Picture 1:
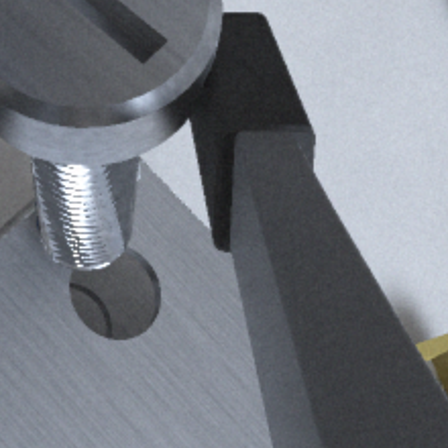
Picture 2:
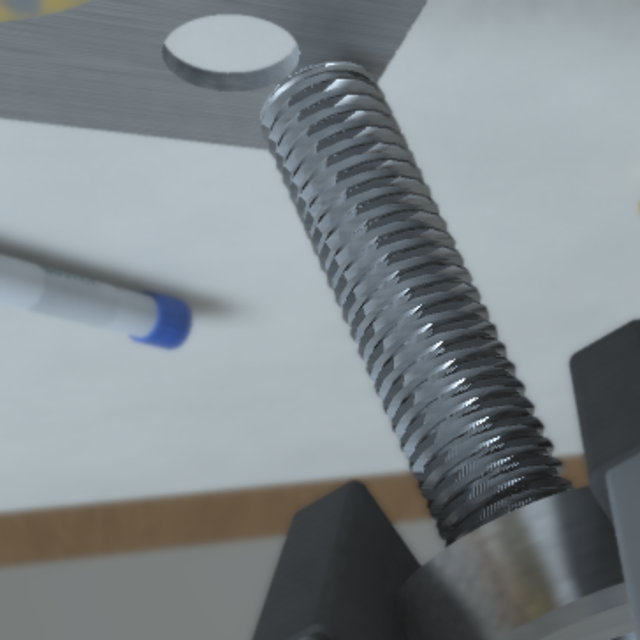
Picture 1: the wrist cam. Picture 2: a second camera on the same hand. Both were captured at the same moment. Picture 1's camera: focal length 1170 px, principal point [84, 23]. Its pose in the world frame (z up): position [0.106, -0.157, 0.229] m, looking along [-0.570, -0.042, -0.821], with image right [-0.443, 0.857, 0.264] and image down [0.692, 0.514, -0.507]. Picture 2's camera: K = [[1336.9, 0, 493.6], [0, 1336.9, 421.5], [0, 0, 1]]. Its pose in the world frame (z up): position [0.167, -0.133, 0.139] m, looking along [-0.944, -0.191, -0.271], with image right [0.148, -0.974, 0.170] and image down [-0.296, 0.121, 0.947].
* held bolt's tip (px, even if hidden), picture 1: [84, 226]
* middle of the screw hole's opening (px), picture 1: [115, 290]
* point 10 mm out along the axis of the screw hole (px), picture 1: [137, 274]
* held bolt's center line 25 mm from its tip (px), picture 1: [84, 169]
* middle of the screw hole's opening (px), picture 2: [231, 55]
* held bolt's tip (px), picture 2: [318, 103]
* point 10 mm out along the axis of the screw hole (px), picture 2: [235, 128]
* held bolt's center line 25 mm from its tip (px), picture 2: [391, 263]
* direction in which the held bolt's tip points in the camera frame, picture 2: [-0.40, -0.84, 0.37]
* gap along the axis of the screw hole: 4 mm
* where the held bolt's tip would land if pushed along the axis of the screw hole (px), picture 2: [316, 77]
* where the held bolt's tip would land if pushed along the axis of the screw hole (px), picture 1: [77, 233]

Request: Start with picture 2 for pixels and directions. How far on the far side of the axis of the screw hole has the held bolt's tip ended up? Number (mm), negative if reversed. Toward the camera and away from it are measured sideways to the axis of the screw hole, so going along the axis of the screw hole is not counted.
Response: +5

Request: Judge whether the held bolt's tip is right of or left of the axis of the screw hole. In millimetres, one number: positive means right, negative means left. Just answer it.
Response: +10

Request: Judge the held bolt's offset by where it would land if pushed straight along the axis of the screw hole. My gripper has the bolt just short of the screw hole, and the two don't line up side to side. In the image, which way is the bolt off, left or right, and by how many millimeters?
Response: Right, 10 mm

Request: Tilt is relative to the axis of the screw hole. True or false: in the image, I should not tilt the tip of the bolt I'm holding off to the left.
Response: True

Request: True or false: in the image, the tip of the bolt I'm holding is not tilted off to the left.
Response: False

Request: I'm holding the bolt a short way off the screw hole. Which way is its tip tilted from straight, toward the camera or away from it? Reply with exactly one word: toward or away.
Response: away

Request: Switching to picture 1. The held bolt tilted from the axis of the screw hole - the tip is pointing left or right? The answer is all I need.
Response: right
